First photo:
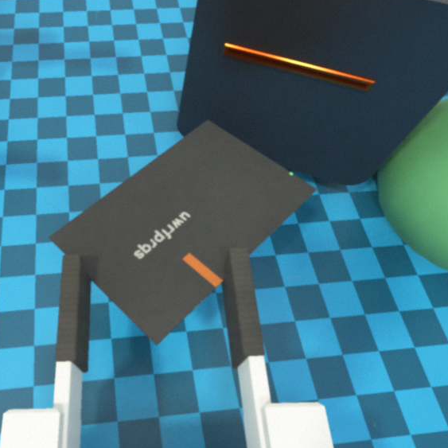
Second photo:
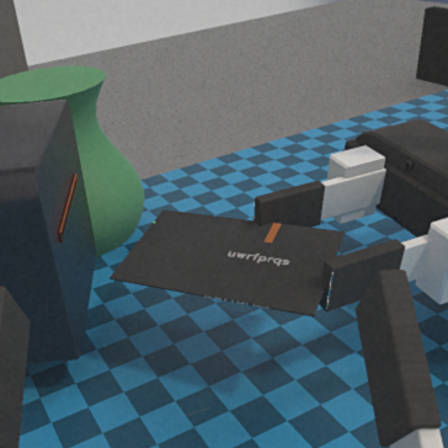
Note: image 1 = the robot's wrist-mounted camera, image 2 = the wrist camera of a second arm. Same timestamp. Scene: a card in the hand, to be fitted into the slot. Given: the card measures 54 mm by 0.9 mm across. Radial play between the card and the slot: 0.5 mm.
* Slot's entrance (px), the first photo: (295, 68)
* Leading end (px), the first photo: (258, 152)
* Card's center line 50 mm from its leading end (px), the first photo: (173, 223)
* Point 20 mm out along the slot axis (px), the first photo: (287, 102)
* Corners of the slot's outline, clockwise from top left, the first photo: (228, 48), (368, 84), (365, 88), (227, 53)
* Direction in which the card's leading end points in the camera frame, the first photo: [0.72, -0.59, 0.36]
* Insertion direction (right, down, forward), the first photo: [0.34, -0.83, 0.45]
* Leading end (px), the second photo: (137, 242)
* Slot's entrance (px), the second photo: (70, 204)
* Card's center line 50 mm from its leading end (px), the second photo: (243, 257)
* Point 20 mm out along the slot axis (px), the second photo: (115, 200)
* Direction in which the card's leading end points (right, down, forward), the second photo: [-0.89, -0.15, 0.42]
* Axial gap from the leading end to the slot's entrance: 27.5 mm
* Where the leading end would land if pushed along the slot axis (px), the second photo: (77, 247)
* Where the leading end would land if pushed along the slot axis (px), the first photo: (271, 106)
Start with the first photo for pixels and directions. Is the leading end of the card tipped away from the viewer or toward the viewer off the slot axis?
Away
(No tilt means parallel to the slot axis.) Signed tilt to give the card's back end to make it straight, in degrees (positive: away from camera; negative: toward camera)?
+5°
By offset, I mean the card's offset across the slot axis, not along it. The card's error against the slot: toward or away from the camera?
Away
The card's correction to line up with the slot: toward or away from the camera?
Toward
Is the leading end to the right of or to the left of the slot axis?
Left
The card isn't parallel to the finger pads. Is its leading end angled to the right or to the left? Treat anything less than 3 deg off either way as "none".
Right
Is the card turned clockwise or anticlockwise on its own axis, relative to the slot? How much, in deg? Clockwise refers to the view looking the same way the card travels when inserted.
Anticlockwise, 5 deg
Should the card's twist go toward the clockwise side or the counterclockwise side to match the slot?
clockwise
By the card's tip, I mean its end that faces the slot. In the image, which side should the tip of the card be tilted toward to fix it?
Left
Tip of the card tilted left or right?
Right
